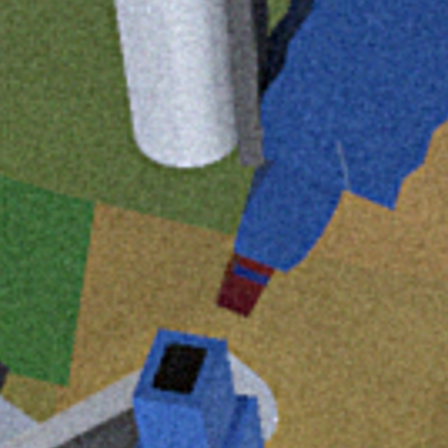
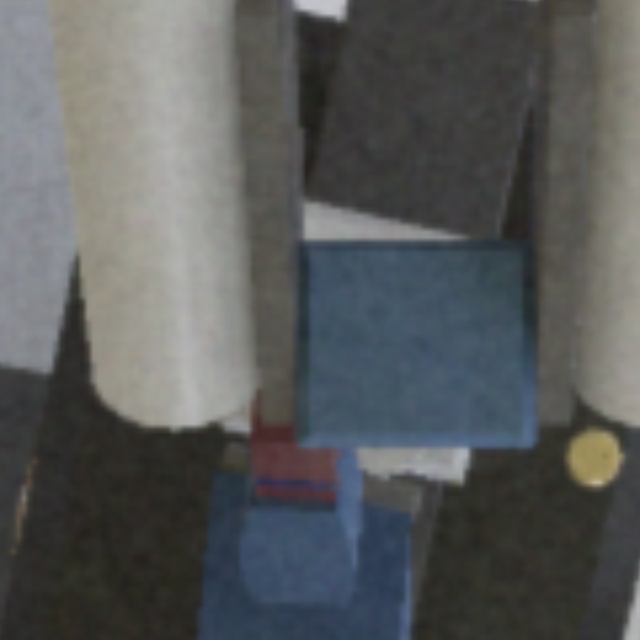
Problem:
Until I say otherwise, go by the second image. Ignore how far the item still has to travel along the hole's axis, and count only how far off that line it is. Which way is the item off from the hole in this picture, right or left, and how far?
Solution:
Left, 6.7 mm
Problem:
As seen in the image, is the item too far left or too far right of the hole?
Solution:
Too far left
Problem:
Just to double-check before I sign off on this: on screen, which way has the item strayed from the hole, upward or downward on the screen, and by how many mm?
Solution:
Downward, 3.5 mm
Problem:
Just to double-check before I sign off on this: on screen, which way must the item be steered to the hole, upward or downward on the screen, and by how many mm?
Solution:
Upward, 3.5 mm
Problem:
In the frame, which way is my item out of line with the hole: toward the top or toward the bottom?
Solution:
bottom
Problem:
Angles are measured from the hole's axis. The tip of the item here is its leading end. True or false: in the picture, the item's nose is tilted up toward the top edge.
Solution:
True
